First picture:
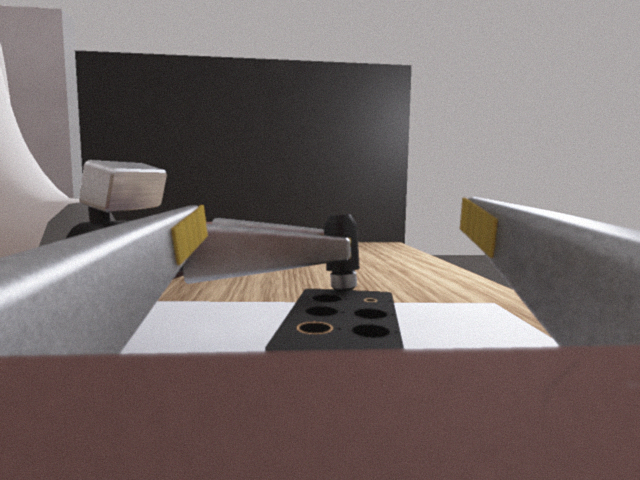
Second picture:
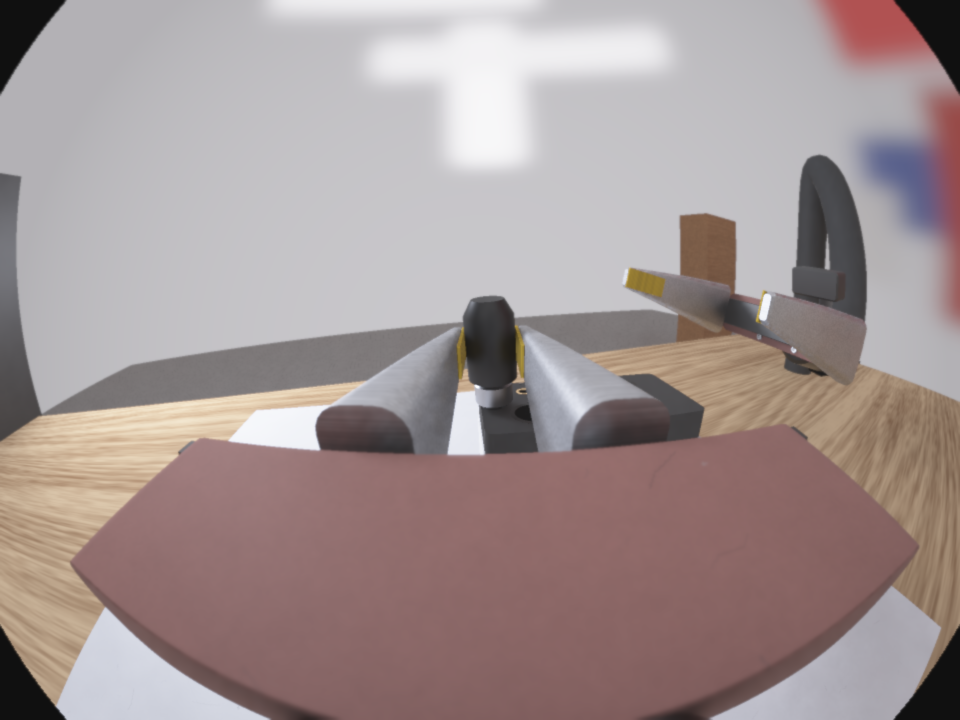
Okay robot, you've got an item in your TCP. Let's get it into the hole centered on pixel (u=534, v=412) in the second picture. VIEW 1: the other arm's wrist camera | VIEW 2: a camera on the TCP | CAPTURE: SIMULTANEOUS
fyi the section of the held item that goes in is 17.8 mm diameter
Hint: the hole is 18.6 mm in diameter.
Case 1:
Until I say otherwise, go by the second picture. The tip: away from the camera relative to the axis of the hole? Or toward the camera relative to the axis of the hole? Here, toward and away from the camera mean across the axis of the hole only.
Away
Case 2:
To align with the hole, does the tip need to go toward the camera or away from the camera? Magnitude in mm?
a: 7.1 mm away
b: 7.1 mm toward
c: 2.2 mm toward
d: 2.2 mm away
b
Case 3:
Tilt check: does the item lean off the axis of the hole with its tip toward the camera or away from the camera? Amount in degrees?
Away, 5 degrees
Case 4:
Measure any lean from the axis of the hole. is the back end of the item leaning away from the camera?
no
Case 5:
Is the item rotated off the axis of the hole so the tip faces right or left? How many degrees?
Right, 2 degrees
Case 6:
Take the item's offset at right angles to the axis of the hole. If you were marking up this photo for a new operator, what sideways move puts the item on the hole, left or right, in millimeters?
Right, 18.7 mm
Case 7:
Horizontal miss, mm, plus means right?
-18.7 mm
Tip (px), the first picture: (344, 289)
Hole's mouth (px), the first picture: (326, 298)
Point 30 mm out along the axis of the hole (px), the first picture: (327, 251)
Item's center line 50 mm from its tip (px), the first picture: (339, 215)
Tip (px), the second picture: (494, 403)
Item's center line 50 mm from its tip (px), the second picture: (487, 299)
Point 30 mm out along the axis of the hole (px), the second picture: (535, 348)
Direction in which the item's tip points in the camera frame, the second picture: [0.08, 0.93, 0.35]
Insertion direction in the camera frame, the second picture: [0.04, 0.96, 0.27]
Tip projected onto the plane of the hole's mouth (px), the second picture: (494, 406)
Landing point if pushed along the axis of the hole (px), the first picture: (344, 292)
